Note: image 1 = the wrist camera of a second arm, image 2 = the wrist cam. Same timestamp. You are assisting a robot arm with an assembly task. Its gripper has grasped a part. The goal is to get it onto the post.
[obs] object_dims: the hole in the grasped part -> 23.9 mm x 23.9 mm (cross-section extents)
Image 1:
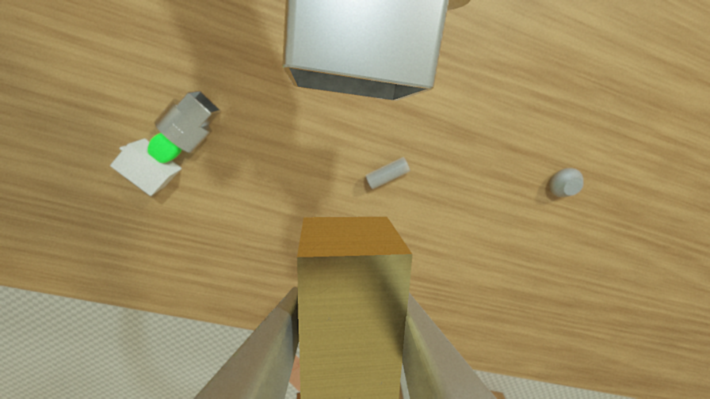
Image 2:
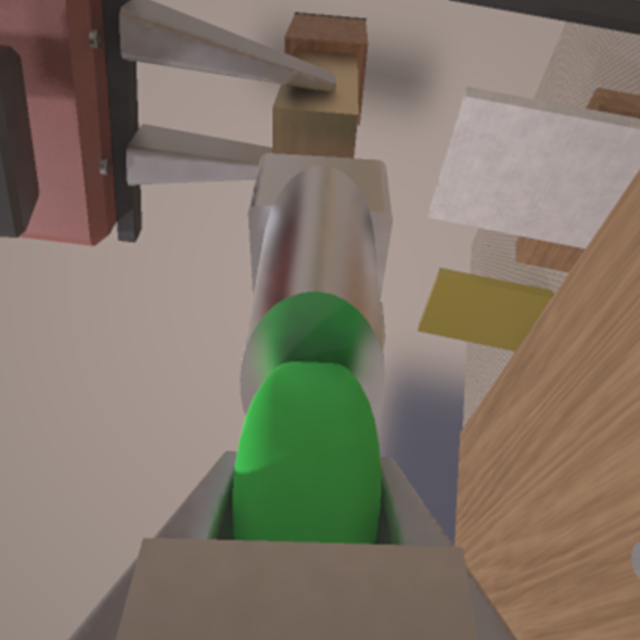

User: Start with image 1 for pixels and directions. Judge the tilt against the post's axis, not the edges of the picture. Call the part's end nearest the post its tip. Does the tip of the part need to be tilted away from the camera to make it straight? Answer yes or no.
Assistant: yes
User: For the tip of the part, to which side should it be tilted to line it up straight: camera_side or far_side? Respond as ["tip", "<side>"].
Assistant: ["tip", "far_side"]
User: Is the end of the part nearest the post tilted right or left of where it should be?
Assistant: left
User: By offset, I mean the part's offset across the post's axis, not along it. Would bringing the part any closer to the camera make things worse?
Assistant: No
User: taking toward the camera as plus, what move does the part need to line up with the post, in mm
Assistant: +3.6 mm
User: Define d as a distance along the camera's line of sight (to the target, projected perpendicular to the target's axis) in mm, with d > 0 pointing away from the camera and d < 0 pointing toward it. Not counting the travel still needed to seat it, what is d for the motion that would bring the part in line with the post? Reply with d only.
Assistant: -3.6
